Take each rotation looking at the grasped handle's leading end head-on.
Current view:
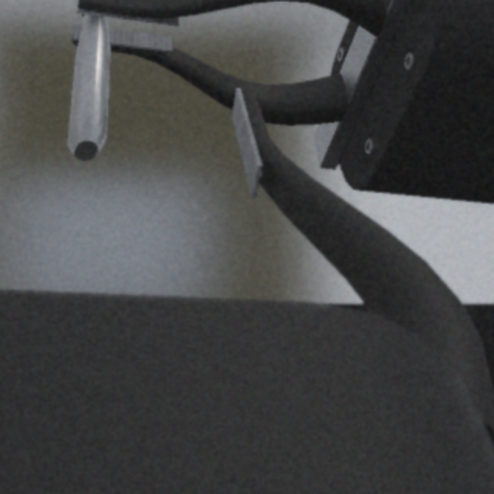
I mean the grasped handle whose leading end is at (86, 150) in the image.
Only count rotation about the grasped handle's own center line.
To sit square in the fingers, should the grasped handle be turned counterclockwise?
yes
